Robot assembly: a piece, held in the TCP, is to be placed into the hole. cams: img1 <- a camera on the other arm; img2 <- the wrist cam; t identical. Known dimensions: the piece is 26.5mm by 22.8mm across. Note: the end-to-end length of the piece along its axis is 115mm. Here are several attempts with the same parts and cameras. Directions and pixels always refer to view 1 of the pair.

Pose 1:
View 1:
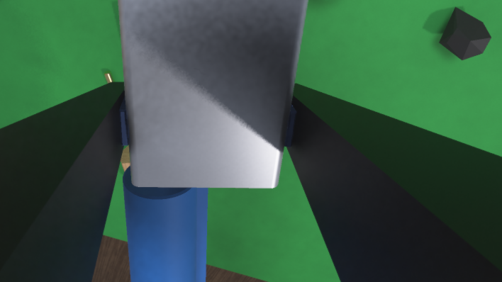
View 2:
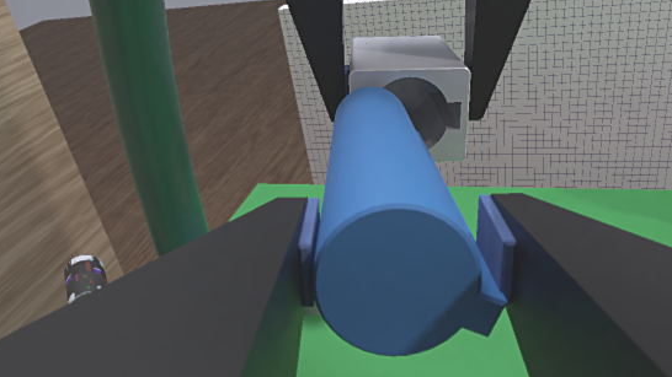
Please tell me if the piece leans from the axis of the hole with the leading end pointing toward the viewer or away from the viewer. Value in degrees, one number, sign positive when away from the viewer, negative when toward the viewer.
5

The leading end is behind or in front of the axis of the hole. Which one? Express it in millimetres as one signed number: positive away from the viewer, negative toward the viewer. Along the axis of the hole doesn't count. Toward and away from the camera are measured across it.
-0.5

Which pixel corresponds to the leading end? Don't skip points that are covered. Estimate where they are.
(160, 173)

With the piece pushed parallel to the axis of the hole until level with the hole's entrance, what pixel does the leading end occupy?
(159, 152)

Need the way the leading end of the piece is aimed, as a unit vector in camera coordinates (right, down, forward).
[-0.01, -0.93, -0.36]

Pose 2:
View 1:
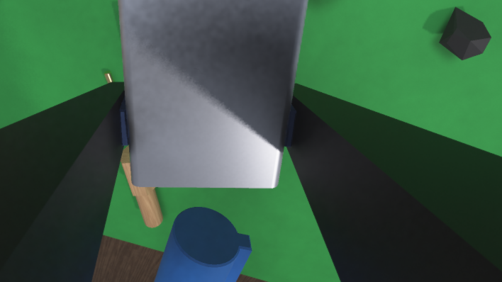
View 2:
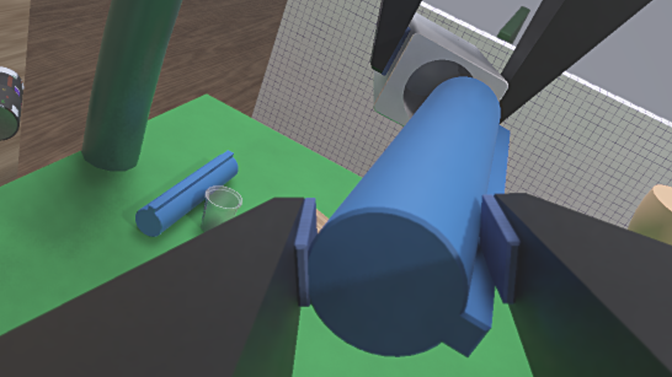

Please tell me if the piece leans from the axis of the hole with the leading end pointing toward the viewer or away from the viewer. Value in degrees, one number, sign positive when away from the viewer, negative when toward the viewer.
-2

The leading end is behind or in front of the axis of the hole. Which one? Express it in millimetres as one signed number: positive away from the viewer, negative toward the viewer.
-3.5

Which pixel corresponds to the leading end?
(207, 233)

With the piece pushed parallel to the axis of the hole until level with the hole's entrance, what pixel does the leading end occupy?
(210, 159)

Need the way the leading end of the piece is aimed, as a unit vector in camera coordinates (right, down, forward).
[0.23, -0.85, -0.48]
